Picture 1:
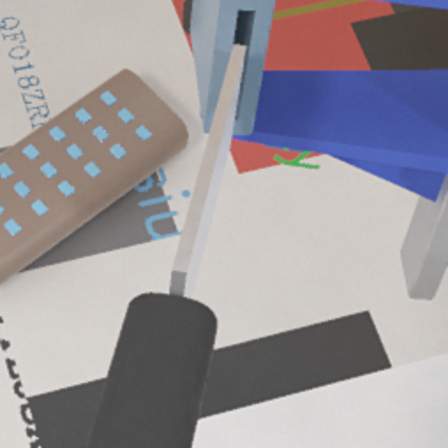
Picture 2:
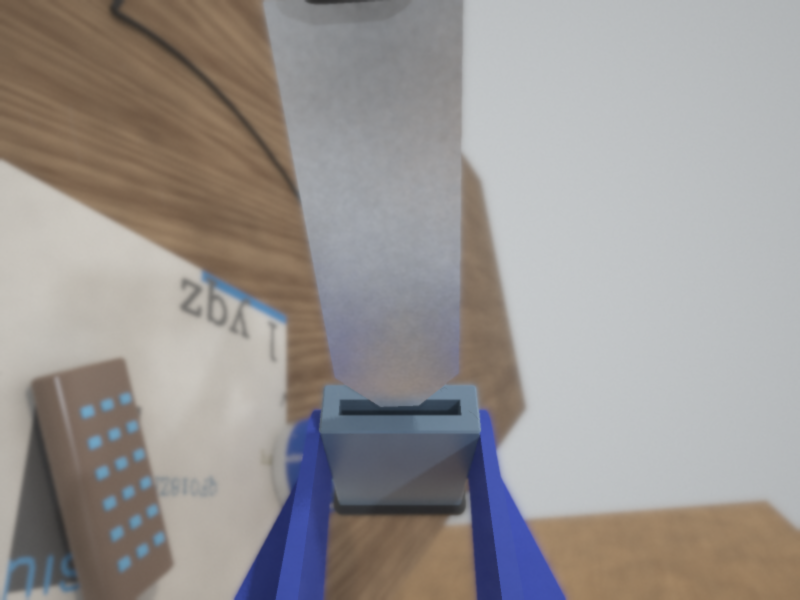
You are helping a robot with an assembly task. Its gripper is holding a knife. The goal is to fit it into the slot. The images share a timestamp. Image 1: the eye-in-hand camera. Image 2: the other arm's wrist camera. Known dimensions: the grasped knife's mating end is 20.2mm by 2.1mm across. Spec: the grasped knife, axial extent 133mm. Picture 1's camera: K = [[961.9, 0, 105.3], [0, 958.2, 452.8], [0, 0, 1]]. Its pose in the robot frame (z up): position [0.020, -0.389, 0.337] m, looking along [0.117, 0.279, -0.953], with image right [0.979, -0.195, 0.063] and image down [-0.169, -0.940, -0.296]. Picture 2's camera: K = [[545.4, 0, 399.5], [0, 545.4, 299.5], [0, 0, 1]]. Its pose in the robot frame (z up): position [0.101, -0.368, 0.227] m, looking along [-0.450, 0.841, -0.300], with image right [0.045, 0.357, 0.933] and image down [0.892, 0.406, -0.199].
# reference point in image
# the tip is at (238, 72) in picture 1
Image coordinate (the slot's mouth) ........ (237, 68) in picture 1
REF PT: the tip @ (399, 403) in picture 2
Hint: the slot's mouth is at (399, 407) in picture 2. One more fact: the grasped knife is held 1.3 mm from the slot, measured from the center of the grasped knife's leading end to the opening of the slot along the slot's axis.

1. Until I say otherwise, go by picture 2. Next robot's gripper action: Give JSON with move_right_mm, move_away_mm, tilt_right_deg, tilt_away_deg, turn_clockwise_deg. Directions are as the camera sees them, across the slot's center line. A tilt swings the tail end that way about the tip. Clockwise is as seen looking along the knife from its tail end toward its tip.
{"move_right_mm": 0.1, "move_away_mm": 0.0, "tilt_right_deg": 3, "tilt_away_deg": -14, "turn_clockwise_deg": 0}
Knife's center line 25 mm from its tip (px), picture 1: (215, 159)
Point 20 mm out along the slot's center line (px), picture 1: (249, 132)
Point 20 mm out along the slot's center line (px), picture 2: (399, 344)
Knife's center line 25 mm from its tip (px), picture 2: (389, 288)
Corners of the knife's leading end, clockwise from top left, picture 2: (380, 402), (418, 400), (418, 405), (380, 406)
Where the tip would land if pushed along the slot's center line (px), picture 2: (399, 407)
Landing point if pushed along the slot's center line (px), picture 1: (237, 68)

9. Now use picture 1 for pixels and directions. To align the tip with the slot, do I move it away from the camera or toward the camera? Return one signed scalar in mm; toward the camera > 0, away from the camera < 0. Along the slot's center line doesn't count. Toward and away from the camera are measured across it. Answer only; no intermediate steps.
0.1

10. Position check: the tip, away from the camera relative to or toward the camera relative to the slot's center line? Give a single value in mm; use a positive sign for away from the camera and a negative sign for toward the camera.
0.1
